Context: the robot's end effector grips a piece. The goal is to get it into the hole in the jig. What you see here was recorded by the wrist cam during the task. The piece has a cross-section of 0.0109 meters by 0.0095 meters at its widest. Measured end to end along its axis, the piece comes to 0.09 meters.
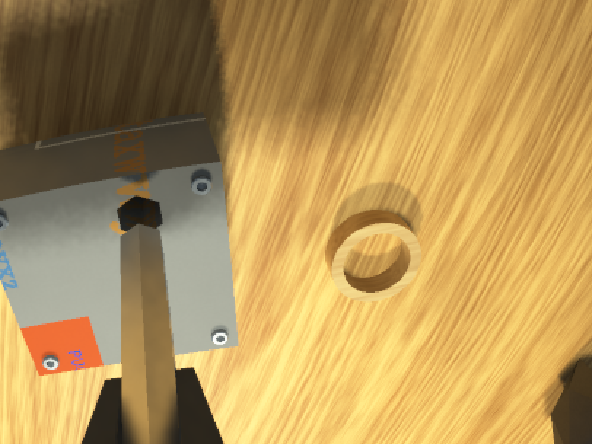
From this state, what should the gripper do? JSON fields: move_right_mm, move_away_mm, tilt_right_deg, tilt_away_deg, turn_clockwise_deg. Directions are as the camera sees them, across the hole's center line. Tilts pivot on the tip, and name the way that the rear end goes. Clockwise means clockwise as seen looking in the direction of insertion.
{"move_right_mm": -0.1, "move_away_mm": -0.6, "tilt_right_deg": 0, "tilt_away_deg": 0, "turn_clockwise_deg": 0}

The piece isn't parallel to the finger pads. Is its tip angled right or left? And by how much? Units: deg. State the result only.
0°

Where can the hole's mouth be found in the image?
x=140, y=216

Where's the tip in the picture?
x=141, y=241

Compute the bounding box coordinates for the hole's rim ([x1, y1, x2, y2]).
[117, 196, 162, 236]

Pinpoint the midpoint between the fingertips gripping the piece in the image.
x=151, y=382

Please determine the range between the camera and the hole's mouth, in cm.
15.4 cm

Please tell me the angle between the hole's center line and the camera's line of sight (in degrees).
29°

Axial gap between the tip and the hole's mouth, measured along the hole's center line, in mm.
11.2 mm

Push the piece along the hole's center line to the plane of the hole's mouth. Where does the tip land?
x=140, y=218

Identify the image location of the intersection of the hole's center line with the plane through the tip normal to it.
x=141, y=238

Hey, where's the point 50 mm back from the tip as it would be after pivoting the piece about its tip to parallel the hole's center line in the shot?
x=150, y=390
